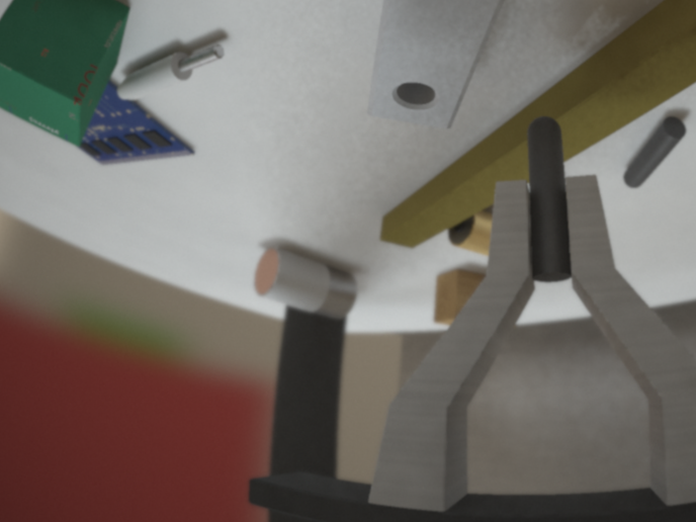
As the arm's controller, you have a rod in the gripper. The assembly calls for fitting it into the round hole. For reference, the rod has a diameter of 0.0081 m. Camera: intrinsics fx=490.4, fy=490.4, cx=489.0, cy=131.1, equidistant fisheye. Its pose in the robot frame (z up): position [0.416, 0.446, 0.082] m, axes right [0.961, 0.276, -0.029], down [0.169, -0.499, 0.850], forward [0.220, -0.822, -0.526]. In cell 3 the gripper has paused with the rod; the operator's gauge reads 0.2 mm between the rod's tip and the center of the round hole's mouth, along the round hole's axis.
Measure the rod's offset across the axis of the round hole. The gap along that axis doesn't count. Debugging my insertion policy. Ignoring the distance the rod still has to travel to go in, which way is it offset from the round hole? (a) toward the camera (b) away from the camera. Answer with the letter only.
b
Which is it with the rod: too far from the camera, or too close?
Too far from the camera, 6.6 mm.
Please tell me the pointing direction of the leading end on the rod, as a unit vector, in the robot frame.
[-0.03, 0.00, -1.00]
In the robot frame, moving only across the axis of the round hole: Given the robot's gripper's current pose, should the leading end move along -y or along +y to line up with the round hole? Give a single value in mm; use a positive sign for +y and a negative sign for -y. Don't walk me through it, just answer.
-0.7
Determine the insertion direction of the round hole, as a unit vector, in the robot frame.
[0.00, 0.00, -1.00]
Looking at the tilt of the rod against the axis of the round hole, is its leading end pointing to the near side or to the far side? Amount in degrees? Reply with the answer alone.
0 deg
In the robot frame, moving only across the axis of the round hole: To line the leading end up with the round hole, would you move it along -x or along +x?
-x
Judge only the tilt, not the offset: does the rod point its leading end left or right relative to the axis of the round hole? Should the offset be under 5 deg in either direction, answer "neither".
neither
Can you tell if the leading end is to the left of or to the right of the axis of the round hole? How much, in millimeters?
right, 30.1 mm
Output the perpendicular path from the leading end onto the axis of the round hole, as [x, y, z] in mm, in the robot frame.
[-30.8, -0.7, 0.0]
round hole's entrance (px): (415, 96)
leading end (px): (543, 119)
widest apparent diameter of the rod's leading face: 15 px
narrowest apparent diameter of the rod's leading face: 8 px
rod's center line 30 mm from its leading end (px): (550, 238)
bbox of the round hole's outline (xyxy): [396, 84, 435, 107]
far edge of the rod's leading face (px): (542, 123)
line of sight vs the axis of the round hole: 55 deg
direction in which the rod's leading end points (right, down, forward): [0.00, -0.85, 0.52]
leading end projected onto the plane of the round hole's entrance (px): (543, 118)
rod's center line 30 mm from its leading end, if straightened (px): (546, 238)
